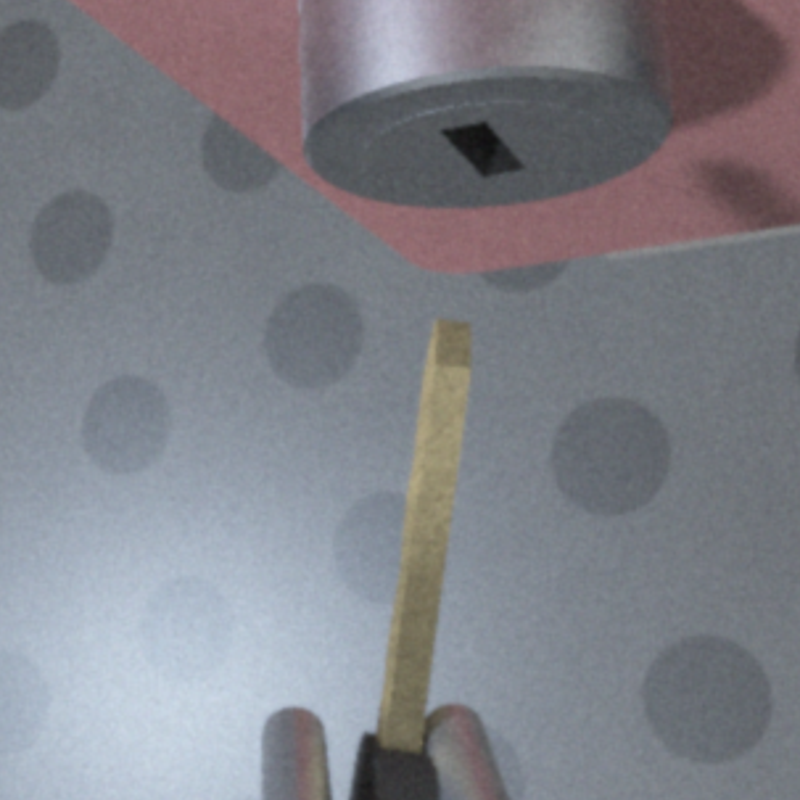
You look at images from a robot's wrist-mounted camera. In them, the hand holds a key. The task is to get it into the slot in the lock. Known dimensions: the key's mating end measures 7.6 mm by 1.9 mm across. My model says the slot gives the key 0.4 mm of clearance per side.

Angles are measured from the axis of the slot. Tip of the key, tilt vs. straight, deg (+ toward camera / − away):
3°
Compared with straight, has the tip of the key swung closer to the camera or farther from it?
closer
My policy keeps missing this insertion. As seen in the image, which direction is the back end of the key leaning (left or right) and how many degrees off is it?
Left, 10 degrees
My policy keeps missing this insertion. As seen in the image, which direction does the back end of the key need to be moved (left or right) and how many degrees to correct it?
Right, 10 degrees
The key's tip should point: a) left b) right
a
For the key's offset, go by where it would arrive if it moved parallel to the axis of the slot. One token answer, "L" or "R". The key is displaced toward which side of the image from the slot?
L
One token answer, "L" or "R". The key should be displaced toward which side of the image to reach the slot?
R
